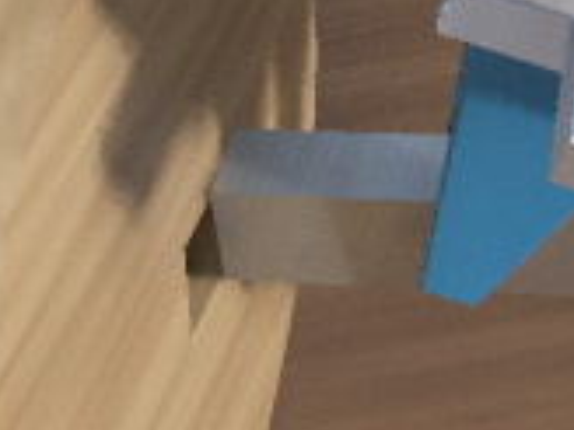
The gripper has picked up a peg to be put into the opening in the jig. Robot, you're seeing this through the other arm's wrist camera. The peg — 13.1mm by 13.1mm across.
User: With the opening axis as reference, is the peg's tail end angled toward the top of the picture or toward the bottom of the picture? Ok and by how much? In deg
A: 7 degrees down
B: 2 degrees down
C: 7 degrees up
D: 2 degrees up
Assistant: C
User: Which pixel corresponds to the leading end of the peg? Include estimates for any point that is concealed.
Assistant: (230, 203)
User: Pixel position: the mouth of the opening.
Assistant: (209, 258)
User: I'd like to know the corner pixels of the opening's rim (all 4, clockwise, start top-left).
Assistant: (225, 173), (231, 266), (193, 343), (186, 249)
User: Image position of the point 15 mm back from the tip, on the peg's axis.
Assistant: (350, 208)
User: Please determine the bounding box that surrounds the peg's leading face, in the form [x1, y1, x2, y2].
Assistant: [209, 128, 250, 279]
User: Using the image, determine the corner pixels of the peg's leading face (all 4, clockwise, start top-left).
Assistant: (236, 128), (250, 213), (225, 279), (209, 192)
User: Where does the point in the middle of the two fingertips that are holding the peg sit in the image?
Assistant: (457, 228)
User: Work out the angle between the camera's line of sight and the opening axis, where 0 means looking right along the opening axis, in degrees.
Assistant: 74
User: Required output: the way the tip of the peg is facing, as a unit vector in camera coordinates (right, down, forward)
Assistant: [-0.95, -0.03, 0.30]
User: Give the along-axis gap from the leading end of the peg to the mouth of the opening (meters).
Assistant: 0.001
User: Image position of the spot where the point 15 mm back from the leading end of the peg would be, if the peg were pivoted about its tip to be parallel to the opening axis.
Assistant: (349, 222)
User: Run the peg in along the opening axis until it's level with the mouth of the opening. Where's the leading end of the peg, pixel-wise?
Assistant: (221, 202)
